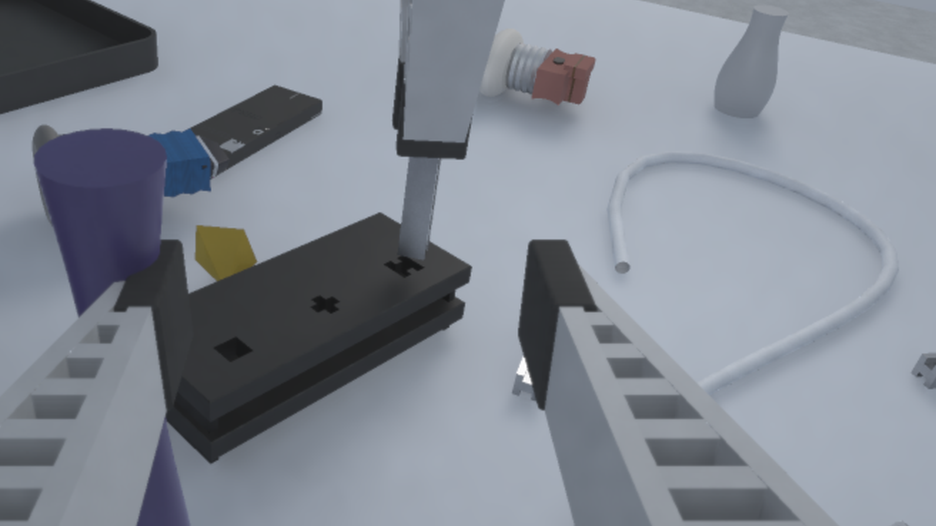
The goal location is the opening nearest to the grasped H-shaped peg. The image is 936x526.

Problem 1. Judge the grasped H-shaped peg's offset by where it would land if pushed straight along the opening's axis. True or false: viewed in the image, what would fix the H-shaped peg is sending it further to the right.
False
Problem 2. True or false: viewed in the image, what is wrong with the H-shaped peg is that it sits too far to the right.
True
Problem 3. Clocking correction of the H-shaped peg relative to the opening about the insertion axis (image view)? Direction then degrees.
CW 32 deg
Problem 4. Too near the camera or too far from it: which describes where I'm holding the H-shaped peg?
Too near the camera.
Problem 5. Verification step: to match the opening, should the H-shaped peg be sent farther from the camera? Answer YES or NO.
YES
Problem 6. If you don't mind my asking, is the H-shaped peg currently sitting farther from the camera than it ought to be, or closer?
closer
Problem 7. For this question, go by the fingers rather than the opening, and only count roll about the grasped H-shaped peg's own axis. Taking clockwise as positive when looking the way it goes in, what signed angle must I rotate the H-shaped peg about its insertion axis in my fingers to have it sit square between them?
-16°
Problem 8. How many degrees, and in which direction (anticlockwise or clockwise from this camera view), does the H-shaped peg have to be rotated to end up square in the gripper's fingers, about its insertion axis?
16°, anticlockwise
